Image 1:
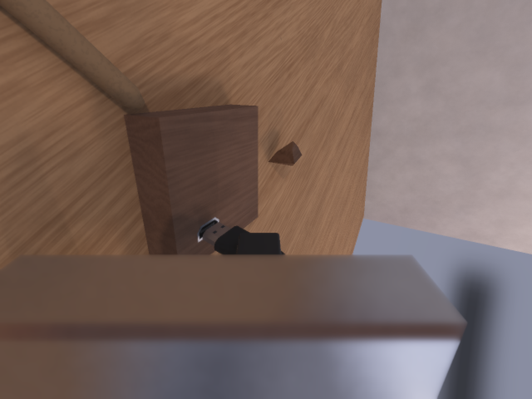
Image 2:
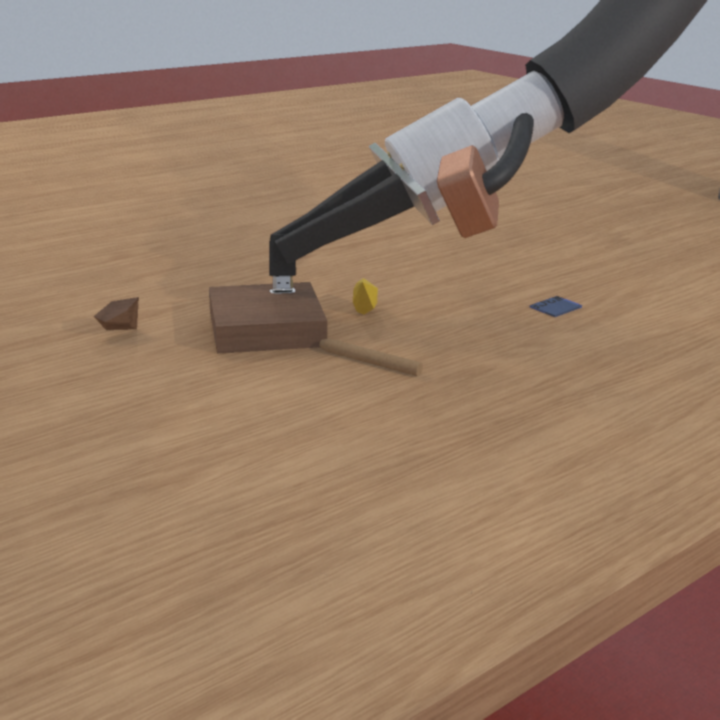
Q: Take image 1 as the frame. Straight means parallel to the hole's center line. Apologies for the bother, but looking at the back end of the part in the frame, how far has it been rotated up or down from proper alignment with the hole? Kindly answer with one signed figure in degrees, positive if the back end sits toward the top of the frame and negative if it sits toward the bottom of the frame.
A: -11°
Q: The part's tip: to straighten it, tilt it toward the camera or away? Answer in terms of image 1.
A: Away, by 6°.
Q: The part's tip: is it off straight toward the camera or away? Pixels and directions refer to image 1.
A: Toward, by 6°.
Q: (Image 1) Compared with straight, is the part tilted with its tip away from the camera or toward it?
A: It's tilted with its tip toward the camera.
